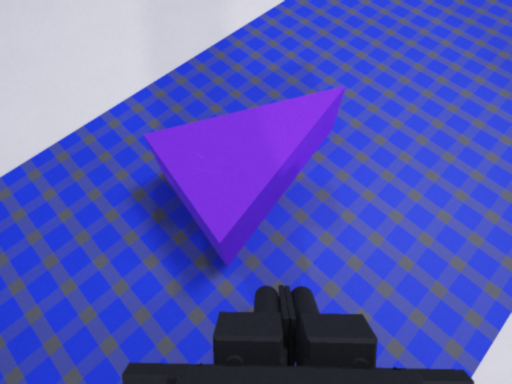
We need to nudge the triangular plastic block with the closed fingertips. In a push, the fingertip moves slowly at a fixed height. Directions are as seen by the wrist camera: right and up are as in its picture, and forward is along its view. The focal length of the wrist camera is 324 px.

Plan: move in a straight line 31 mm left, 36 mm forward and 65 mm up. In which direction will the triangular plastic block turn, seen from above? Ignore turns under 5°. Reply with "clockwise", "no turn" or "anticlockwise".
clockwise
